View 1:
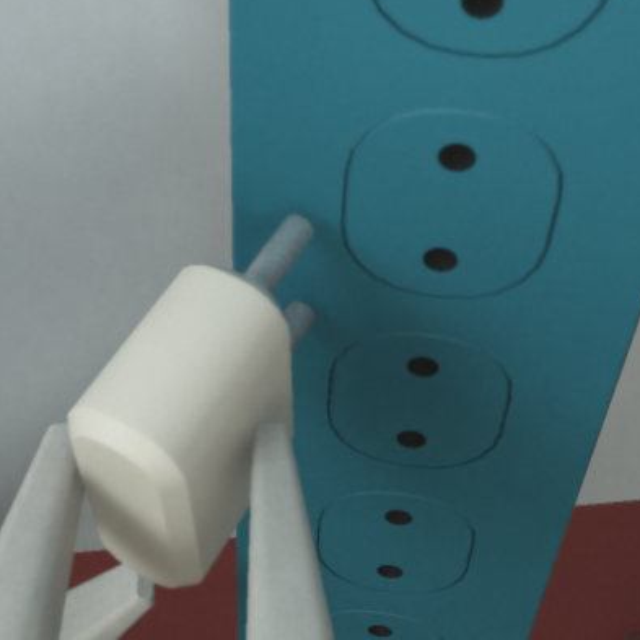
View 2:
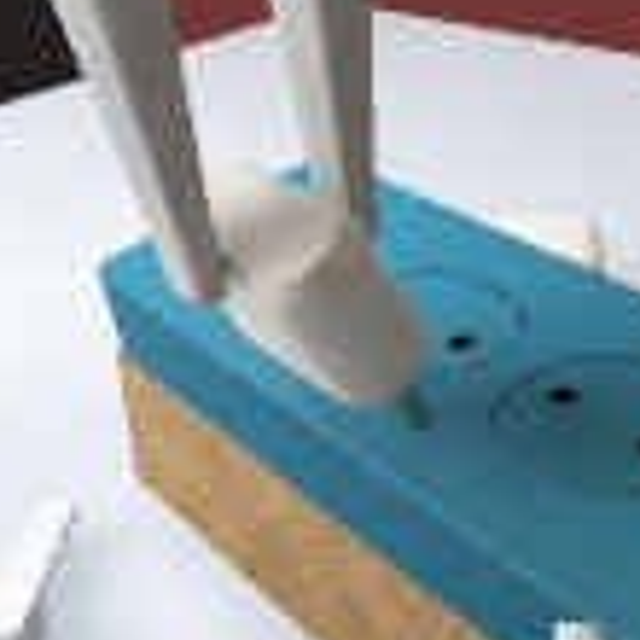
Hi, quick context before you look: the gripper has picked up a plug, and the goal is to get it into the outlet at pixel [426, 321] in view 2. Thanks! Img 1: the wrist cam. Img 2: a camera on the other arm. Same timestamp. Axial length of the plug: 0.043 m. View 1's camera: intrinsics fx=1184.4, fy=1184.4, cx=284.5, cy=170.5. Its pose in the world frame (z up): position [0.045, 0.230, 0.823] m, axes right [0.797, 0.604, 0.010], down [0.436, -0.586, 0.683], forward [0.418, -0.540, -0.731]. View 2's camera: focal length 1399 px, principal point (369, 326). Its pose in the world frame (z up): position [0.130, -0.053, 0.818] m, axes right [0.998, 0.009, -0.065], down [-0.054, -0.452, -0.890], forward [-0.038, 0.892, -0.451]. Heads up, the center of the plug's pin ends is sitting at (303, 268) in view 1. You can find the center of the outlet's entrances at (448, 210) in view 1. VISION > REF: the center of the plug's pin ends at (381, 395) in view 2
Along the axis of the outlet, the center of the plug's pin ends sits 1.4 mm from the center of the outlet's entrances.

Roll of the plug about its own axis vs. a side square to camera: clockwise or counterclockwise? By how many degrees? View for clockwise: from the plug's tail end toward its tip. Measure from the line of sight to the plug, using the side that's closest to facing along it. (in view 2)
Counterclockwise, 15°

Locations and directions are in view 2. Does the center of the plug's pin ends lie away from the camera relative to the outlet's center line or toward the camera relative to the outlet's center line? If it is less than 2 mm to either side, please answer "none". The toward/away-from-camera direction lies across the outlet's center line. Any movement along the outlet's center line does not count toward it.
Toward

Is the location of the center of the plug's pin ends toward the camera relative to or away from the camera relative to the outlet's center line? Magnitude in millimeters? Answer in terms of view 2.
Toward, 21 mm

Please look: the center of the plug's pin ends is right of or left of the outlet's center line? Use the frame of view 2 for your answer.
Left

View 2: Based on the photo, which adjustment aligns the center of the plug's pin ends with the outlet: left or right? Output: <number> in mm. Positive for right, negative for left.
9

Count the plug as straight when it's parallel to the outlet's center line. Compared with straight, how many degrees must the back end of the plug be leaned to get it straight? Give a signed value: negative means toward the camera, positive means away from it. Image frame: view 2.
+15°

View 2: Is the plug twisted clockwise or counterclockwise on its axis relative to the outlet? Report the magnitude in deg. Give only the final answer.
Counterclockwise, 1°
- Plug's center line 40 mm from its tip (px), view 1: (140, 497)
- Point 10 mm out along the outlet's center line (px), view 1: (444, 266)
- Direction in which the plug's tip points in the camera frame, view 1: [0.50, -0.64, 0.59]
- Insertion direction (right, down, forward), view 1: [0.14, -0.67, 0.73]
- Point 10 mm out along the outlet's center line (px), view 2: (415, 270)
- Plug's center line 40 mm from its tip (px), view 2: (258, 232)
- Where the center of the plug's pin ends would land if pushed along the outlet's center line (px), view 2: (383, 403)
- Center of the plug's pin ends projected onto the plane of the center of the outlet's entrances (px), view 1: (304, 261)
